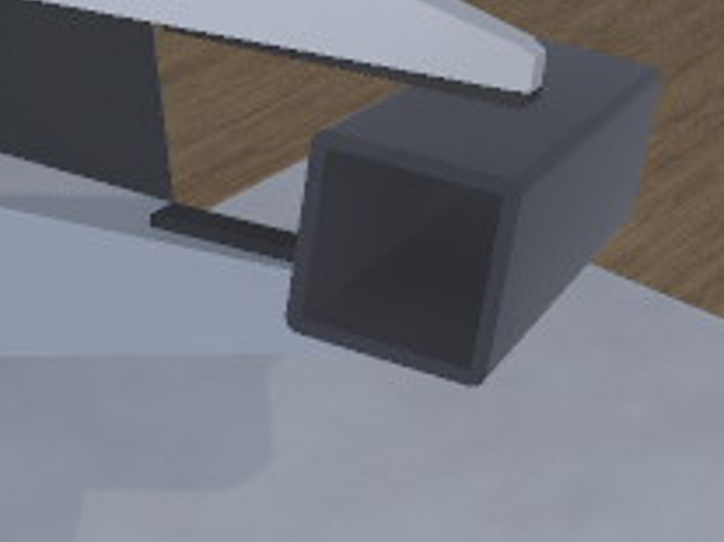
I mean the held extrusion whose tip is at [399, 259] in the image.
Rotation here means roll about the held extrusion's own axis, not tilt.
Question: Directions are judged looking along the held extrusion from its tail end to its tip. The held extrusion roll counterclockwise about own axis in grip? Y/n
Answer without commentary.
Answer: Yes

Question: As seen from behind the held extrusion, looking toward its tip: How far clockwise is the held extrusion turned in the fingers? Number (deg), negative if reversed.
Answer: -2
